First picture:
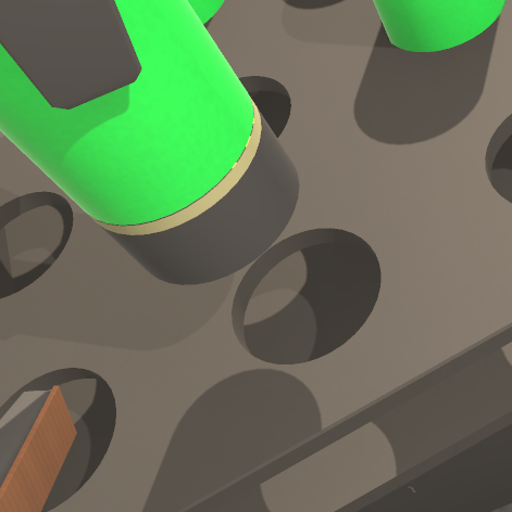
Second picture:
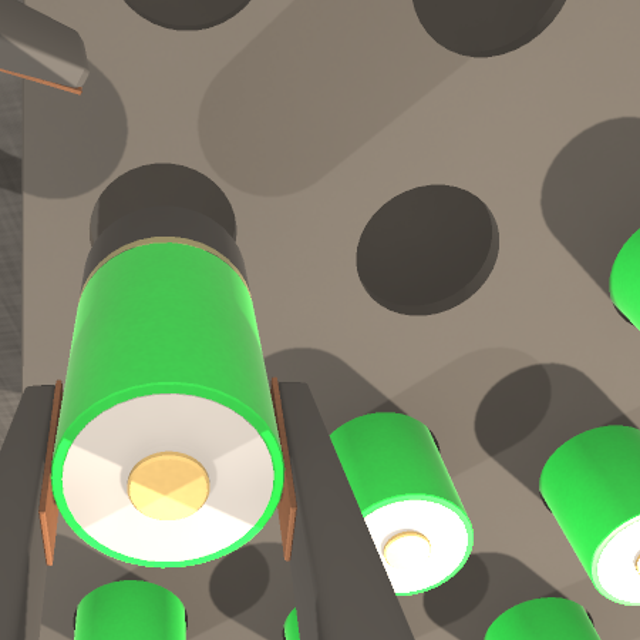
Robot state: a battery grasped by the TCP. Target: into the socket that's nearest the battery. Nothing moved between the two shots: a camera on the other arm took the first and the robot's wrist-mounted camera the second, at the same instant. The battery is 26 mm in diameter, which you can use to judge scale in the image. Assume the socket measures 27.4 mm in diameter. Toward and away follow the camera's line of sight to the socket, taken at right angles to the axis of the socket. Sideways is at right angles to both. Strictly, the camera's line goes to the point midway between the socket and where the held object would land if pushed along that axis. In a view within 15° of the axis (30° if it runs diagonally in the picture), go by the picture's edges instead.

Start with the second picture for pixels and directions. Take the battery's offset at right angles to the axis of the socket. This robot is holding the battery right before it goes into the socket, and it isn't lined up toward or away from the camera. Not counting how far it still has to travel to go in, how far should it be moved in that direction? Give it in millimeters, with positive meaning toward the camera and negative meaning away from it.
-2.6 mm
